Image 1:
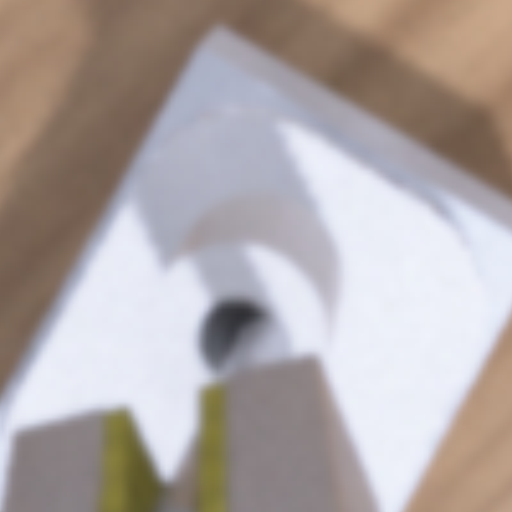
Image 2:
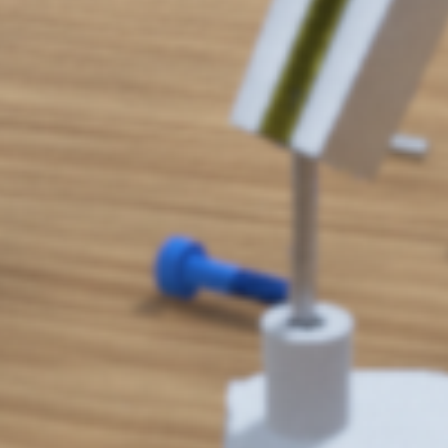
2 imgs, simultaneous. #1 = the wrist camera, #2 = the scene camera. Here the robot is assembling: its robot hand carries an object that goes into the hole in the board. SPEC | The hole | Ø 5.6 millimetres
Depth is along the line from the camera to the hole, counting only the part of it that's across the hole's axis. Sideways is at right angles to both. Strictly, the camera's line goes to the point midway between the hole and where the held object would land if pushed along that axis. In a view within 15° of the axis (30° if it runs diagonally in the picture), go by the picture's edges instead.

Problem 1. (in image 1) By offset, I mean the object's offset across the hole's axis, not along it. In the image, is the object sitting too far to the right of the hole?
Yes
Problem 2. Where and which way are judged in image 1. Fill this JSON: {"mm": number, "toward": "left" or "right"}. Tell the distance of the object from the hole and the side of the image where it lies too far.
{"mm": 2, "toward": "right"}
